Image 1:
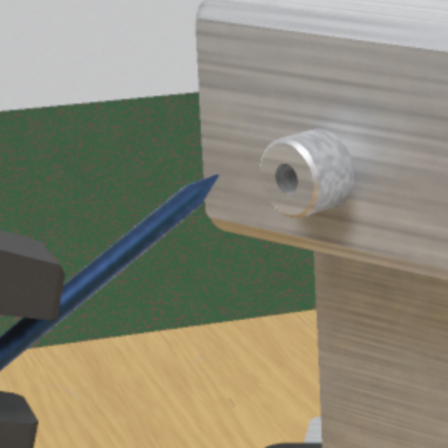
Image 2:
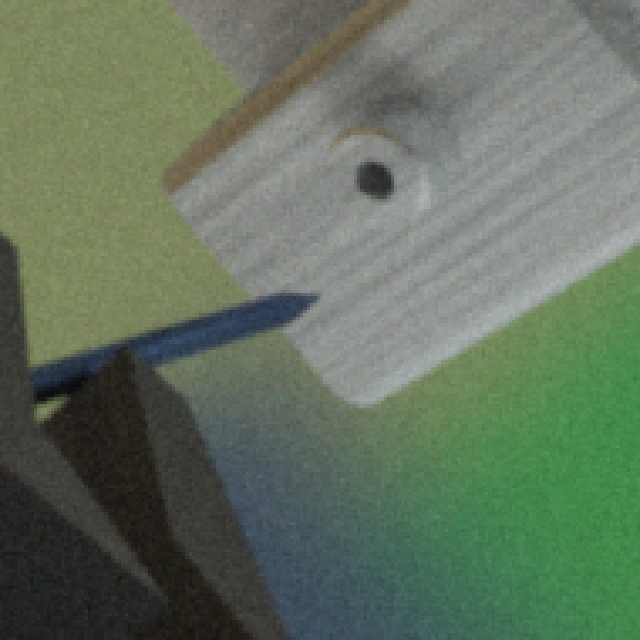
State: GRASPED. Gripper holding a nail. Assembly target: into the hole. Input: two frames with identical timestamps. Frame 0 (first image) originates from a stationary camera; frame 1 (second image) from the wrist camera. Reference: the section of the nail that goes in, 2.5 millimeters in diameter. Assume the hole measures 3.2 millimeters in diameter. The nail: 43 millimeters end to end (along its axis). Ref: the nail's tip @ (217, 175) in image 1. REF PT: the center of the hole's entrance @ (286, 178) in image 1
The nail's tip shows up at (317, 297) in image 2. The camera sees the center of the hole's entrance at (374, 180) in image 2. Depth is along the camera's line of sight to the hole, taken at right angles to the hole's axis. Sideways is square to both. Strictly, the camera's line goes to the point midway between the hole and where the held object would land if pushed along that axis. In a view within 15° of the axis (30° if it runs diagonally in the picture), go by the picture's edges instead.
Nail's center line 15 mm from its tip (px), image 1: (113, 261)
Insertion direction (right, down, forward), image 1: [0.63, -0.21, 0.75]
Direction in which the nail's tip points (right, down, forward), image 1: [0.58, -0.54, 0.61]
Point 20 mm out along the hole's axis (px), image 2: (246, 319)
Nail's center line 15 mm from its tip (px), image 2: (168, 344)
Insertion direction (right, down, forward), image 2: [0.52, -0.52, 0.68]
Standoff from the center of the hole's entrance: 11 mm
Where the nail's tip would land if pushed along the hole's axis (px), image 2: (385, 221)
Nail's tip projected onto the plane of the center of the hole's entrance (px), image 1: (297, 153)

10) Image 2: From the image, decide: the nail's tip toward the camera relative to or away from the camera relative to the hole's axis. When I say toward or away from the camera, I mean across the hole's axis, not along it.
Away

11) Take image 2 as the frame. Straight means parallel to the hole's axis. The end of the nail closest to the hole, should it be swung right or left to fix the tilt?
It should be swung left.

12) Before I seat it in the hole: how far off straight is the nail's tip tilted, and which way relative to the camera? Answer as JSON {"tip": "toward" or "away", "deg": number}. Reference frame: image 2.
{"tip": "away", "deg": 3}

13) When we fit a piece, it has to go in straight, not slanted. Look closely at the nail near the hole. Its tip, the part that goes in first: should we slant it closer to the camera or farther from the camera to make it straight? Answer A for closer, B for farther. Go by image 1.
B
